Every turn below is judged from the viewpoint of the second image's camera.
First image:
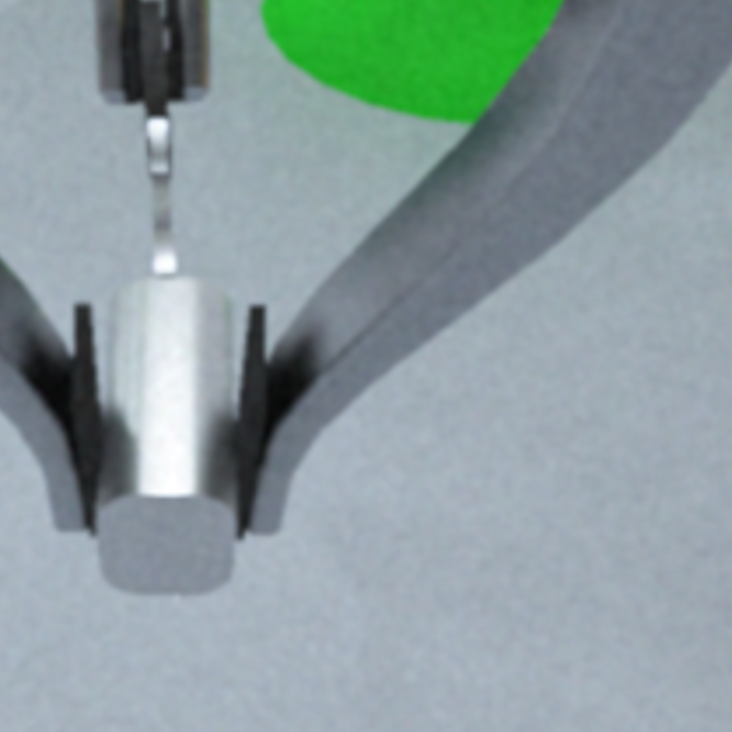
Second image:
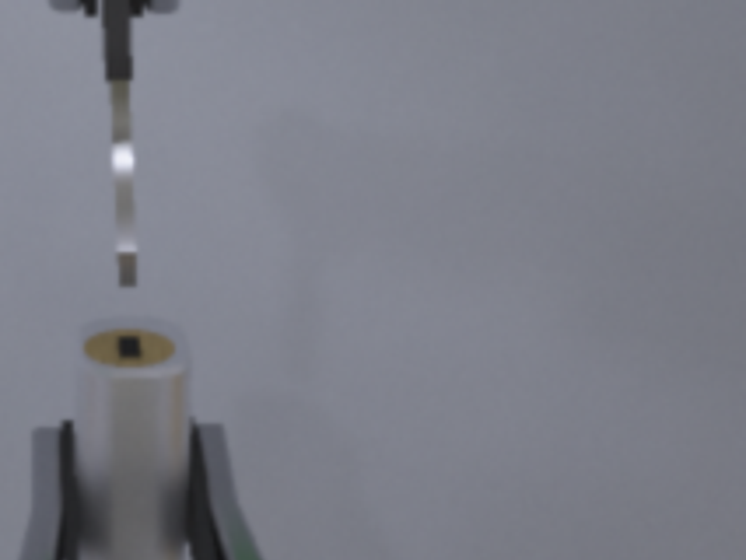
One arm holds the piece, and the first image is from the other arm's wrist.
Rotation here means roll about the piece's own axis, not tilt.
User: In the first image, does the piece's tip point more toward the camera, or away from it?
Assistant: Toward
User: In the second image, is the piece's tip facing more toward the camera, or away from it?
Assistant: Away
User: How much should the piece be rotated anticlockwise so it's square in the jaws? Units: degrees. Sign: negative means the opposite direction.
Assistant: 0
